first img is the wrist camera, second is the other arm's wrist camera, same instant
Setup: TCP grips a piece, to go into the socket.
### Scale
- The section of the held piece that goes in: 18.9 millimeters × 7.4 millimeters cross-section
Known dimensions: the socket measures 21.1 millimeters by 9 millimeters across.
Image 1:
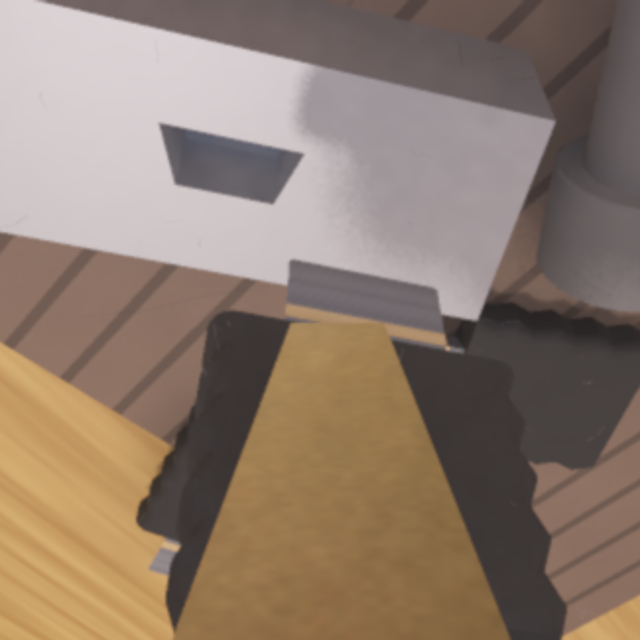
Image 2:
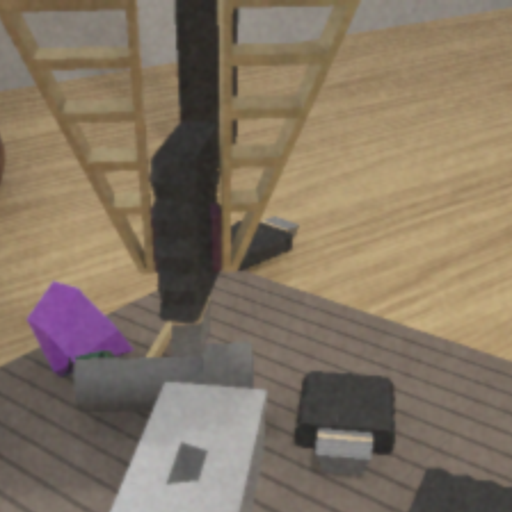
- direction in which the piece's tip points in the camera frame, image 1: [-0.02, -0.71, 0.70]
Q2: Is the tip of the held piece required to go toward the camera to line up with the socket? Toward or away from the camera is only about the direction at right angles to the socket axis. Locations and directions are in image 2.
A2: yes
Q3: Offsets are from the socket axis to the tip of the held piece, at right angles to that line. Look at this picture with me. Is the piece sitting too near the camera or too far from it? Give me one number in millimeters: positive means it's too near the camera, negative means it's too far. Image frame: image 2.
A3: -18.2 mm
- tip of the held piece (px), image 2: [193, 343]
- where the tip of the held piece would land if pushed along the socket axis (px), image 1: [352, 185]
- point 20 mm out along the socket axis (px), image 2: [185, 406]
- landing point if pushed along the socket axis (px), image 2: [196, 428]
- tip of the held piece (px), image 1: [357, 296]
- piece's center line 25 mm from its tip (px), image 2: [190, 257]
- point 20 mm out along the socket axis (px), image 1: [216, 238]
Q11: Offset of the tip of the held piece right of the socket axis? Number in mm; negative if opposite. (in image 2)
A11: 2.7
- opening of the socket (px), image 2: [188, 463]
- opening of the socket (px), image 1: [228, 167]
